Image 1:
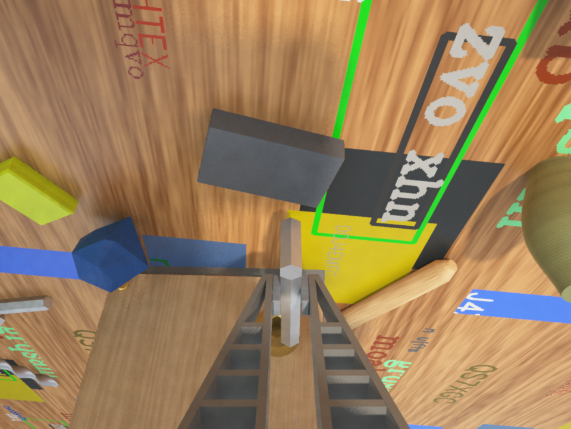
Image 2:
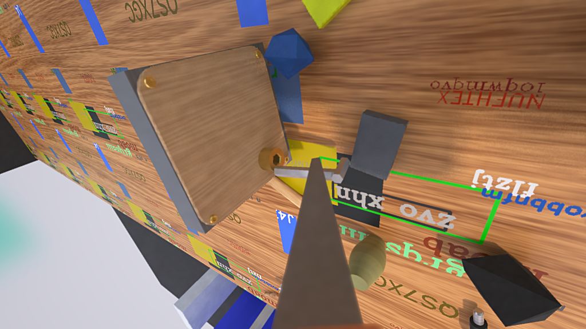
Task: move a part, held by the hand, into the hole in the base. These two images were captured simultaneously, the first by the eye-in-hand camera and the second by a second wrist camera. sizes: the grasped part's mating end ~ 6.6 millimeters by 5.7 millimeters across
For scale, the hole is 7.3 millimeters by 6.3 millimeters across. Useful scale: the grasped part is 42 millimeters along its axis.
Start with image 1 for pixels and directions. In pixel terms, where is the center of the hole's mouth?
(276, 325)
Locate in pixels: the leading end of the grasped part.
(290, 338)
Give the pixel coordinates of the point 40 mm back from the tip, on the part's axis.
(291, 260)
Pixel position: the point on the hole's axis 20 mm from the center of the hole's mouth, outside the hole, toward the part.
(272, 298)
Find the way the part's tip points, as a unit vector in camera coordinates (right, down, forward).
[0.00, 0.70, 0.72]
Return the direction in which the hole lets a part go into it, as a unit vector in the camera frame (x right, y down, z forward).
[0.06, 0.59, 0.81]
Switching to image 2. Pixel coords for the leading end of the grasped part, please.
(276, 170)
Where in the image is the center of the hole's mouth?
(277, 159)
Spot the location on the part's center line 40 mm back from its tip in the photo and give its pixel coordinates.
(340, 175)
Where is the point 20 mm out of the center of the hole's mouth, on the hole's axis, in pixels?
(304, 162)
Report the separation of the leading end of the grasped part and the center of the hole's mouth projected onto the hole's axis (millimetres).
1.8 mm
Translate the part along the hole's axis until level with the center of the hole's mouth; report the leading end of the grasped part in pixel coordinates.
(274, 170)
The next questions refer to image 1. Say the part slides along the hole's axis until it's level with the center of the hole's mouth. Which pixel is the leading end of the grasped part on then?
(290, 341)
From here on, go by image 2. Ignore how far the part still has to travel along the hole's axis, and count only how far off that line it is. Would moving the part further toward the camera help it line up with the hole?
No
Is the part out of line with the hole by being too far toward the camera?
Yes
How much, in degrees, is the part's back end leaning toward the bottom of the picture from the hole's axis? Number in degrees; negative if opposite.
-2
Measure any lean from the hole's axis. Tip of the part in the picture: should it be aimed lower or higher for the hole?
higher
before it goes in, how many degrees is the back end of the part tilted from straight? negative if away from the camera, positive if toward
-9°
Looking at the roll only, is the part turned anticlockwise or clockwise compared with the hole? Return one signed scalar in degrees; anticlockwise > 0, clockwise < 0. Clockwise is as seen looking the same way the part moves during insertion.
4
